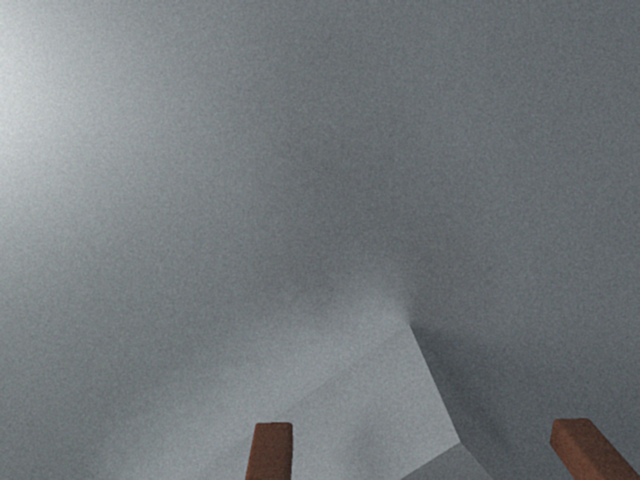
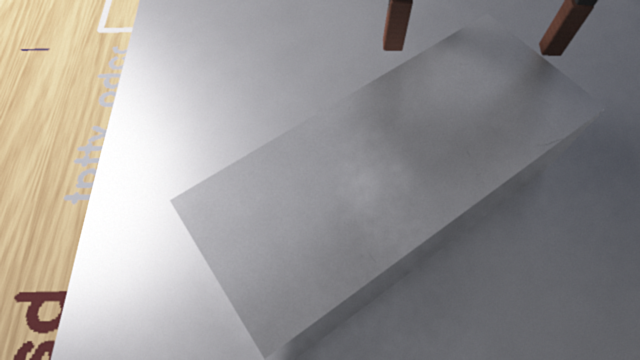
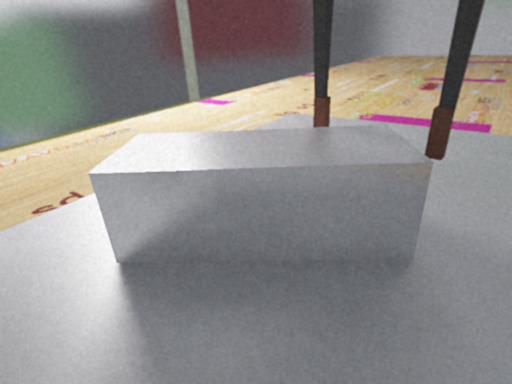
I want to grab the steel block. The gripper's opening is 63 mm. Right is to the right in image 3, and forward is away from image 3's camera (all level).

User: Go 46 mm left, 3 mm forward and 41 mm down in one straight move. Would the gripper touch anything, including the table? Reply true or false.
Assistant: true
